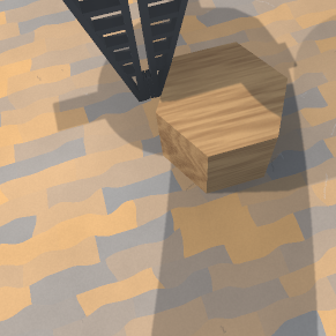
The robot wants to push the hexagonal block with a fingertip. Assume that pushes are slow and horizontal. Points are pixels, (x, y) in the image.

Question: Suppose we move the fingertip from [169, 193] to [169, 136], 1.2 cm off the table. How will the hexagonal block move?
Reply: It slides, and turns clockwise by about 25° (seen from above).
